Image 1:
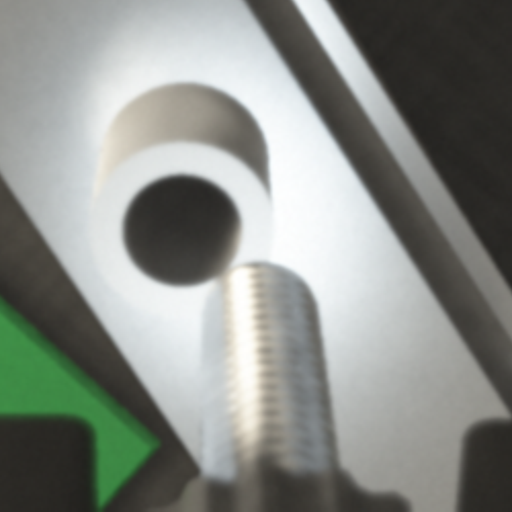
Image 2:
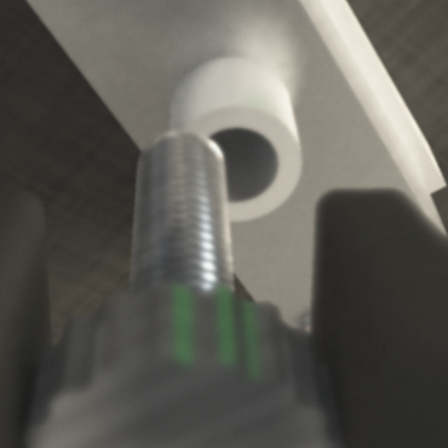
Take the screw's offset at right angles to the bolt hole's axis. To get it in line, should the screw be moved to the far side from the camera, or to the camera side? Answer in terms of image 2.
To the far side from the camera, 4.2 mm.
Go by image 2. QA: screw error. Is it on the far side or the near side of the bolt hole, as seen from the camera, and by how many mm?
Near side, 4.2 mm
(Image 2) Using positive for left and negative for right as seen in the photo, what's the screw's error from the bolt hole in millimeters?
+6.3 mm
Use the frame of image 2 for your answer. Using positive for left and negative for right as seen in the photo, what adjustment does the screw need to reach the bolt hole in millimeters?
-6.3 mm
